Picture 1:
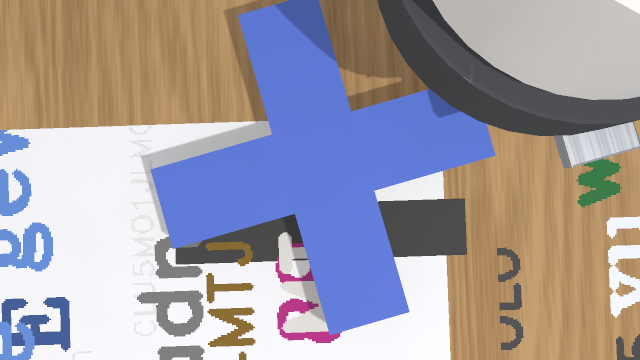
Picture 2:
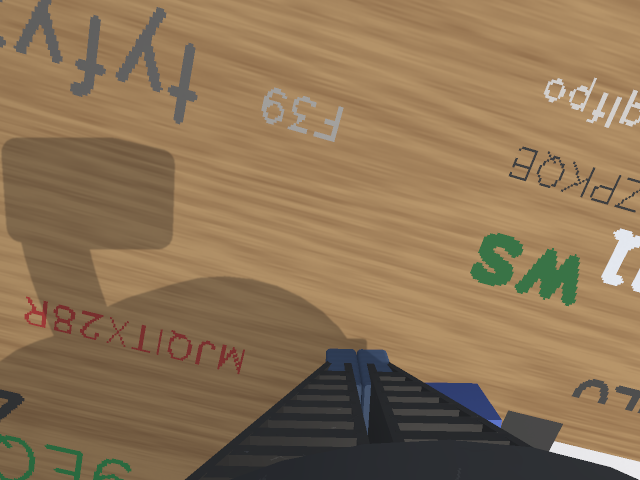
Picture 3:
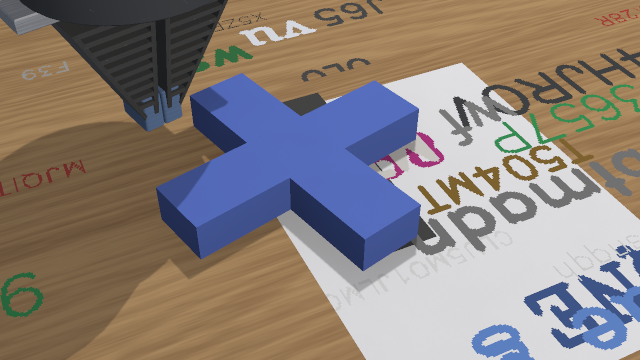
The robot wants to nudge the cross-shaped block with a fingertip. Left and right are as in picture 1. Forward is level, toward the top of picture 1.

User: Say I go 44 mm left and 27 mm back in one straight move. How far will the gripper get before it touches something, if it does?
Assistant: About 13 mm
